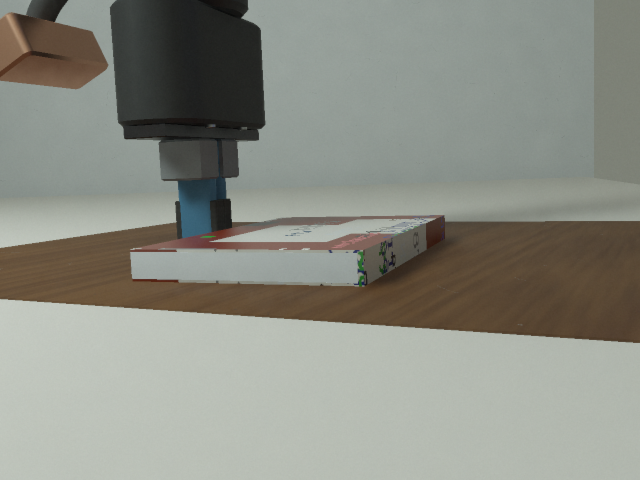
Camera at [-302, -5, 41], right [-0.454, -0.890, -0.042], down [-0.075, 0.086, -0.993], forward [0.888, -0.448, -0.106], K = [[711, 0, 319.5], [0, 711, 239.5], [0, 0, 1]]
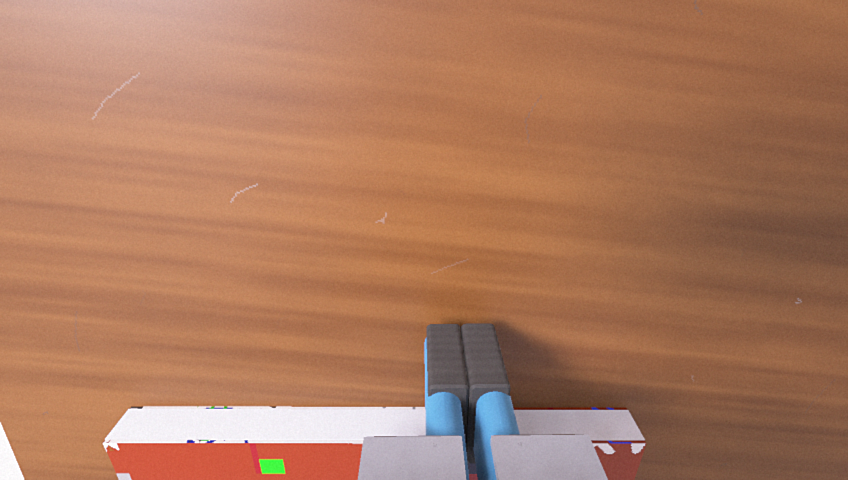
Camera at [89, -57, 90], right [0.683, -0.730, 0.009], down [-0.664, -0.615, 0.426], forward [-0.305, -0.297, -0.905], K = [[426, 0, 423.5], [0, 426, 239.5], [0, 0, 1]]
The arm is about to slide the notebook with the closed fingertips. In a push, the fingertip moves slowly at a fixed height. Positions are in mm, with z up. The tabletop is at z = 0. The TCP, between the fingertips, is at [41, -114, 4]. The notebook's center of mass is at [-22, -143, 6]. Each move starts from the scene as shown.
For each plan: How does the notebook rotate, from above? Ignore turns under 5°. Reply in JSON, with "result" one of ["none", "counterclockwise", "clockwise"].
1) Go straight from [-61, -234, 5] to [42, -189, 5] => {"result": "counterclockwise"}
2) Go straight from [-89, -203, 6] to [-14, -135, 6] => {"result": "none"}
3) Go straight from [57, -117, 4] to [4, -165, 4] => {"result": "clockwise"}
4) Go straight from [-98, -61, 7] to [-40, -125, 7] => {"result": "none"}
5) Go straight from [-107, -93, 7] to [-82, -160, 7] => {"result": "counterclockwise"}
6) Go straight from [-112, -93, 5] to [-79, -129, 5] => {"result": "counterclockwise"}
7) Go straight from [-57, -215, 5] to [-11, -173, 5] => {"result": "counterclockwise"}
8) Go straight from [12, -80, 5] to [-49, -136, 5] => {"result": "counterclockwise"}
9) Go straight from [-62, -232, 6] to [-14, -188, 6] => {"result": "counterclockwise"}
